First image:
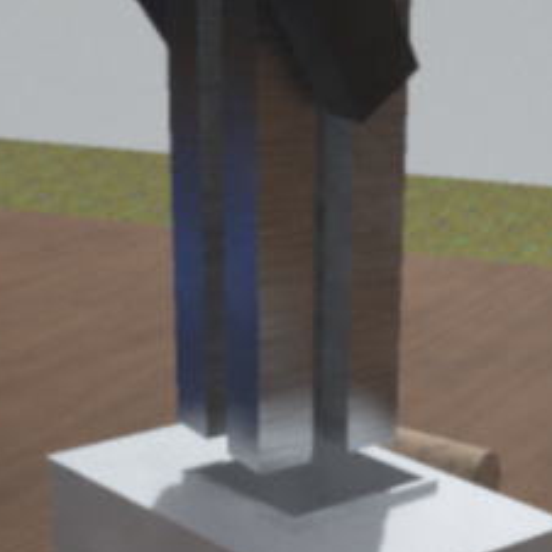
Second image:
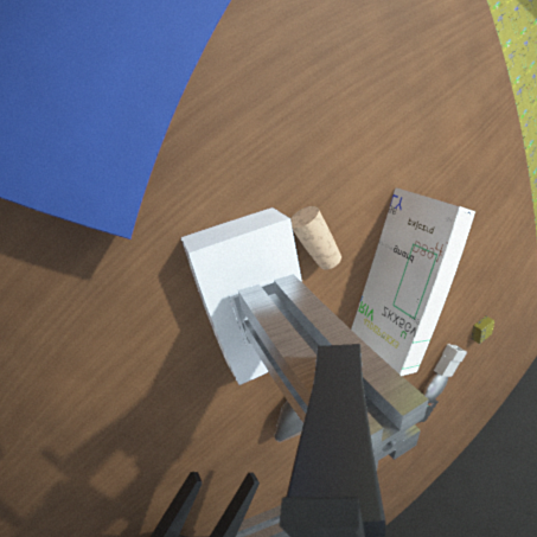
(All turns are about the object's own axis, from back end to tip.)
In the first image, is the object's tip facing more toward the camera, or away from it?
away
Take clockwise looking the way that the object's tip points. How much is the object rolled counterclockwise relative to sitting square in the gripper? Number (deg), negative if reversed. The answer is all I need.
-5
